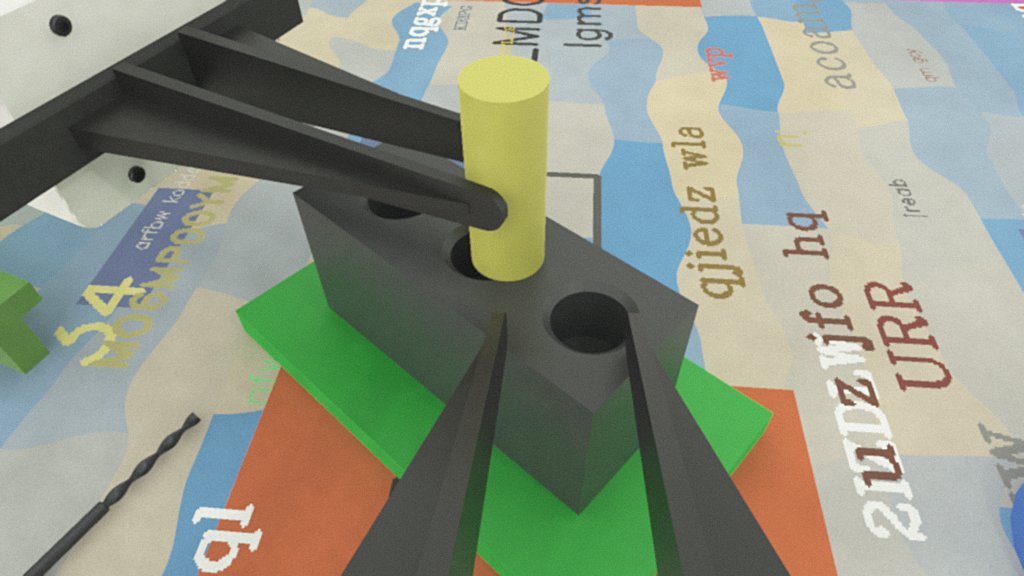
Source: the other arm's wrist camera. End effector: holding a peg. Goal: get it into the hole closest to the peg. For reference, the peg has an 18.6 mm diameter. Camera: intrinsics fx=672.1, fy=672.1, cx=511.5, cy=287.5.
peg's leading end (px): x=508, y=255
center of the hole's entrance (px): x=486, y=248
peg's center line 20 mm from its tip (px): x=506, y=193
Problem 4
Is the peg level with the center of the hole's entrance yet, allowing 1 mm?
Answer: yes
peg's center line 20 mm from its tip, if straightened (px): x=506, y=193
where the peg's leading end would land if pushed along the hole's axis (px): x=508, y=255
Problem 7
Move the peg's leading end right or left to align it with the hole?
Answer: left
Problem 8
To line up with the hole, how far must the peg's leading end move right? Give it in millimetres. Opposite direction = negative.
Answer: -5
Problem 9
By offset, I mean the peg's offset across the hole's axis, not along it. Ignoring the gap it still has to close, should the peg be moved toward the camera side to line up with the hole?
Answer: No
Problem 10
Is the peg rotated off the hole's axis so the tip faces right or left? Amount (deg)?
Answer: 0 degrees
